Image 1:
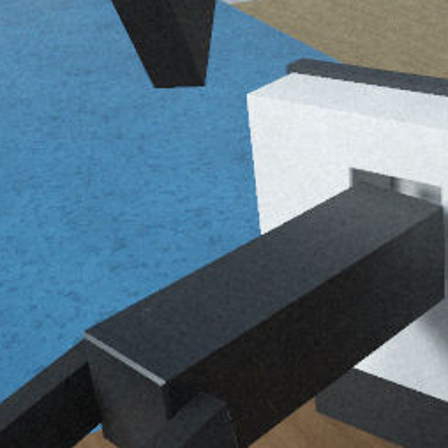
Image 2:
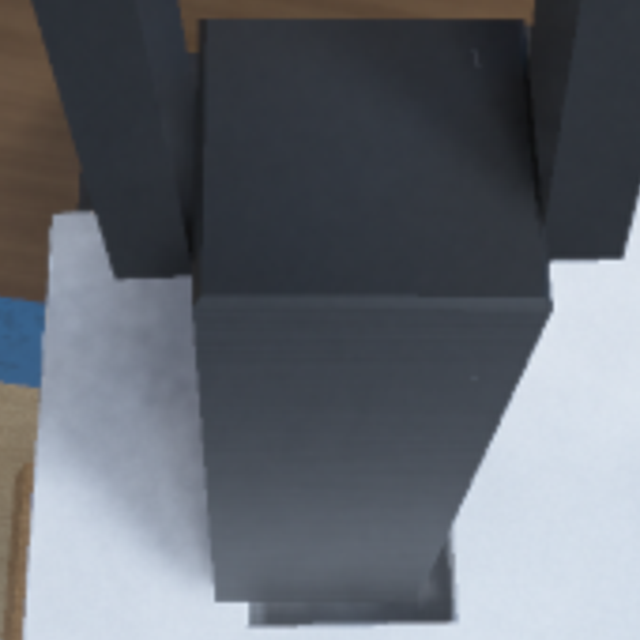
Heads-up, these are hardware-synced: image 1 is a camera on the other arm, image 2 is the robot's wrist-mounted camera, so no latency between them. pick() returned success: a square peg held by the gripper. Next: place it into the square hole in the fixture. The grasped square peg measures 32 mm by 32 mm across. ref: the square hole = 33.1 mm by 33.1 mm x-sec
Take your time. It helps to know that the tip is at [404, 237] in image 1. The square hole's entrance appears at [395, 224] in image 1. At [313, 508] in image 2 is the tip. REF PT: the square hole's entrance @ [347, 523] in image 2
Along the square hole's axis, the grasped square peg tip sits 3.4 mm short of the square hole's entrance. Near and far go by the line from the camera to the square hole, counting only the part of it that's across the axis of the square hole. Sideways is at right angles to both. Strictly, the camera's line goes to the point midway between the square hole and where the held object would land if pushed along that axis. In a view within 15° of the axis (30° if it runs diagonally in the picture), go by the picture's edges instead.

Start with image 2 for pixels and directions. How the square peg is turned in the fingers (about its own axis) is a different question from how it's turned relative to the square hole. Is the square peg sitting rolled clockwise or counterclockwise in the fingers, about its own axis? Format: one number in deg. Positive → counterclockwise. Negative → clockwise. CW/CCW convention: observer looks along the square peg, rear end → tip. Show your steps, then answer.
Across its tip, its midline runs from [221, 508] to [405, 509]
Square in the fingers, that would run from [221, 507] to [405, 509]
So it's rolled about 0°
Answer: 0
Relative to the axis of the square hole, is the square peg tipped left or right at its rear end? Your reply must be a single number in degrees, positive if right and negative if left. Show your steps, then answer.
Tip at [313, 508]
50 mm back along its center line: [331, 388]
If it were straight, that would be at [281, 389]
The difference has a component of 49.3 px right
At about 7.66 px/mm, that's 49.3 / 7.66 = 6.4 mm
Its rear end leans asin(6.4 / 50) = 7° that way, so its tip points left
Answer: 7
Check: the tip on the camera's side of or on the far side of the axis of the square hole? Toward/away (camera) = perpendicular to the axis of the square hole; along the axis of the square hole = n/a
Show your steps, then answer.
Image 2: tip at [313, 508], square hole at [347, 523]
Image 1: tip at [404, 237], square hole at [395, 224]
Let g be the gap along the axis, d the offset away from image 2's camera, and s the offset to the right in image 2
s ≈ -4.8 mm
In image 2 it looks 3.4 mm out along the axis: 0.31 g + 0.95 d + 0.03 s = 3.4
In image 1 it looks 0.3 mm out along the axis: 0.66 g + 0.42 d + 0.63 s = 0.3
Solving: g = 3.4 mm, d = 2.6 mm
Answer: far side
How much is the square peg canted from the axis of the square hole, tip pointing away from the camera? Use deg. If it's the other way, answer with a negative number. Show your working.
If it were straight, the square peg would be seen about 19° from end-on
It's seen about 18° from end-on
Its rear end leans 19 - 18 = 1° towards the camera, so its tip points away from the camera
Answer: 1
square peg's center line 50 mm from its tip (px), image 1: [294, 307]
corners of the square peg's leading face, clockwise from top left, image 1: [365, 182], [442, 207], [444, 293], [370, 264]
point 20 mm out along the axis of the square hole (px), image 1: [362, 251]
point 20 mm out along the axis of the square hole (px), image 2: [338, 483]
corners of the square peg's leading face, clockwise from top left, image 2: [222, 422], [401, 423], [409, 599], [220, 598]
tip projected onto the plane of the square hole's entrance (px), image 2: [315, 515]
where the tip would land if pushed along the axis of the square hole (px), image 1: [409, 232]
